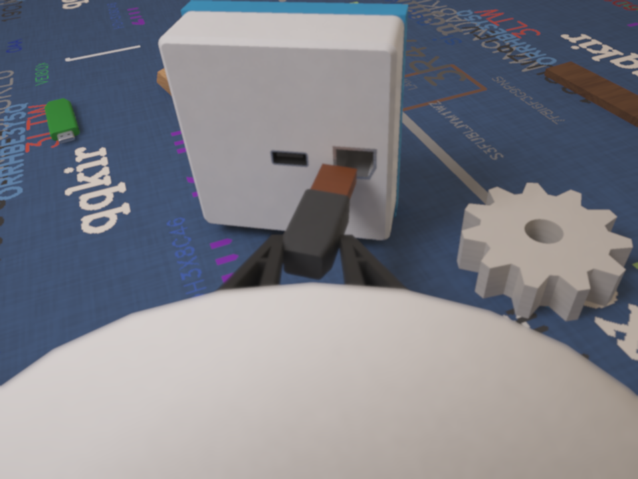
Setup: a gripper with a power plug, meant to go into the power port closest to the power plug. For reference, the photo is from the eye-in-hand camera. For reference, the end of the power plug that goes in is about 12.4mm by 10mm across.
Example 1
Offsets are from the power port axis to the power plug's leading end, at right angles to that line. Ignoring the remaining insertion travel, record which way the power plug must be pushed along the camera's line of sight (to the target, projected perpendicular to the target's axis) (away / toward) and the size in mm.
Toward, 6 mm

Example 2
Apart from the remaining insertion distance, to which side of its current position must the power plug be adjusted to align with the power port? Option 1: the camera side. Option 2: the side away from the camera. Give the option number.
1

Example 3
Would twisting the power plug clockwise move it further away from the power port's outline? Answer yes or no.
Yes

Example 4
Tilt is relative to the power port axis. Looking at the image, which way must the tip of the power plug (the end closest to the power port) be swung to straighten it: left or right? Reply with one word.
left

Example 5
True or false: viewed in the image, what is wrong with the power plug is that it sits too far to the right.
False
